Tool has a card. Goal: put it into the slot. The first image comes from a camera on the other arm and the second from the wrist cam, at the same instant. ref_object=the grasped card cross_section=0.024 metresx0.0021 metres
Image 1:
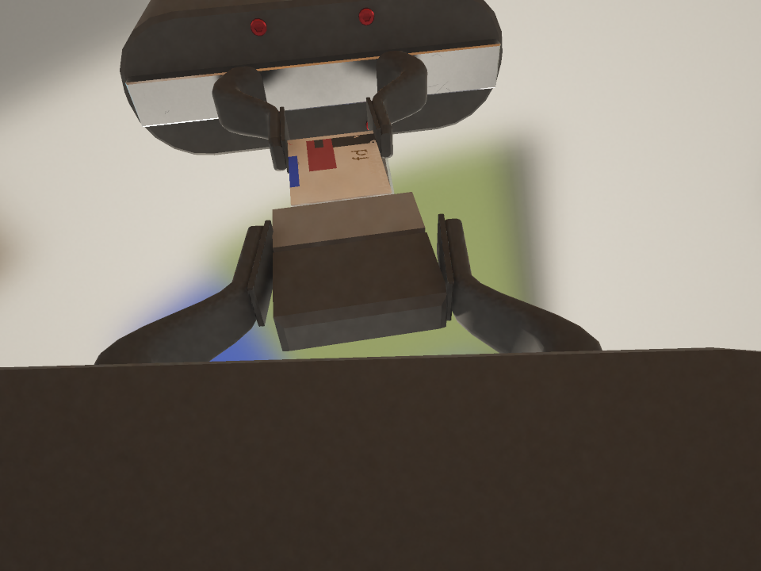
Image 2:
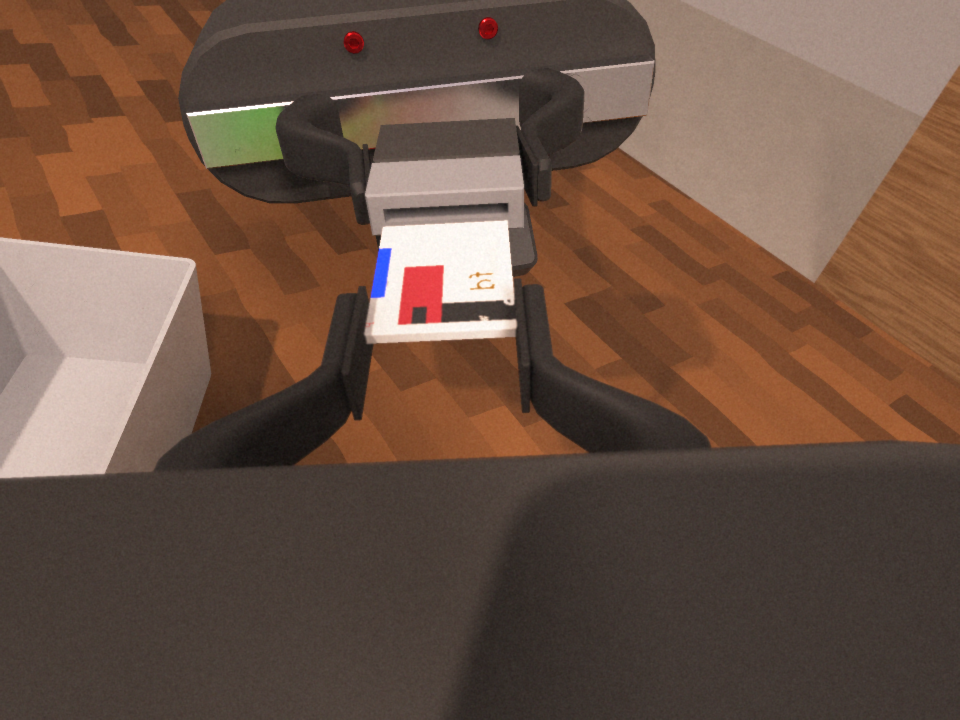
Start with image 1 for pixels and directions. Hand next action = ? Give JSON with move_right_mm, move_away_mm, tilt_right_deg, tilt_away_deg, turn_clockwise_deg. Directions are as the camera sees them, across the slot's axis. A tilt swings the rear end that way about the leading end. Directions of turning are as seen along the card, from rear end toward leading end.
{"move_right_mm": 0.0, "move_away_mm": 0.0, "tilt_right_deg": 0, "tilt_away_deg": 0, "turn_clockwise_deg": 0}
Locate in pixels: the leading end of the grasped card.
(342, 202)
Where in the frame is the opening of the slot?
(344, 216)
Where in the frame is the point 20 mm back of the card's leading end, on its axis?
(334, 160)
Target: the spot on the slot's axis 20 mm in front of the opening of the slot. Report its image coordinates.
(336, 171)
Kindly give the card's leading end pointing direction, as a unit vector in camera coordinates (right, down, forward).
[0.15, 0.68, -0.72]
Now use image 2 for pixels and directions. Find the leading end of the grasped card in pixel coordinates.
(445, 227)
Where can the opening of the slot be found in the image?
(446, 212)
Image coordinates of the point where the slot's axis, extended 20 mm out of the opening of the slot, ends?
(443, 270)
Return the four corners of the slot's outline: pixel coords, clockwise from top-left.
(383, 209), (508, 202), (508, 216), (385, 222)
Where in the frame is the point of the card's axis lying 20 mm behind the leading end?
(442, 290)
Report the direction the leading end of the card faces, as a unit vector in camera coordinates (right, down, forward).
[-0.02, -0.68, 0.73]
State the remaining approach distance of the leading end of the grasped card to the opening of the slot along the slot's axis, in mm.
5.7 mm
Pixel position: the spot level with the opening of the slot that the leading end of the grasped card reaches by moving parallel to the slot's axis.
(446, 212)
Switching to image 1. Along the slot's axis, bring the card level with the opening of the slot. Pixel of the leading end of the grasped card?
(344, 216)
